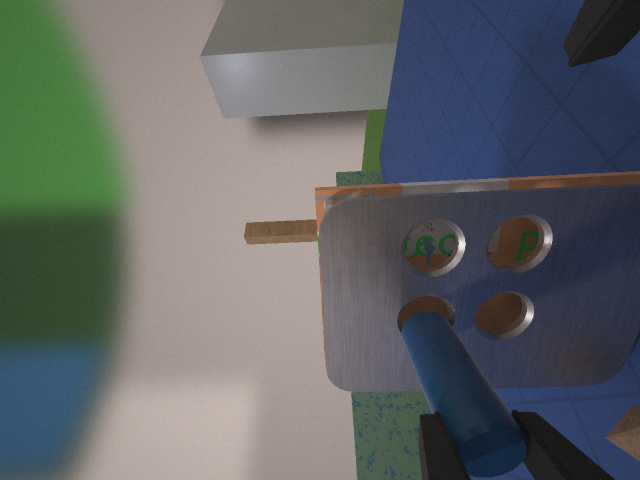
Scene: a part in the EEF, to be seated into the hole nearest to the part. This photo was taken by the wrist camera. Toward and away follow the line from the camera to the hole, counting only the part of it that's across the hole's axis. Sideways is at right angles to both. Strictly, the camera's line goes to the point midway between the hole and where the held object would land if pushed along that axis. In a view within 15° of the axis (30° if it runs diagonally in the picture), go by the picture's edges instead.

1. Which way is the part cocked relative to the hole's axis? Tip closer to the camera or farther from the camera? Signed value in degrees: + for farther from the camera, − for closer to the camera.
0
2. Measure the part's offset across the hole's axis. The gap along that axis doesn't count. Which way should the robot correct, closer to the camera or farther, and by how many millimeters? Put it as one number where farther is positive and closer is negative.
-3.6 mm
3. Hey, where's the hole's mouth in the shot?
[426, 319]
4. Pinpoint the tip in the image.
[424, 329]
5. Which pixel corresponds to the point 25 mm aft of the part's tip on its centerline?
[444, 368]
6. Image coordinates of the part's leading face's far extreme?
[432, 344]
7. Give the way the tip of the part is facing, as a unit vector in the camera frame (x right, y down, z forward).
[0.02, -0.34, 0.94]
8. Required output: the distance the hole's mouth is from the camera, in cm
15.5 cm
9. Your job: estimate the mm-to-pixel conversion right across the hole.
2.0
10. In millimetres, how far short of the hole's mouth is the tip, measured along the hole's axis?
2.0 mm
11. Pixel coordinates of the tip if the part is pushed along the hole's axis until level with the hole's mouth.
[423, 327]
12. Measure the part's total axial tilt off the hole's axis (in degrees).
0
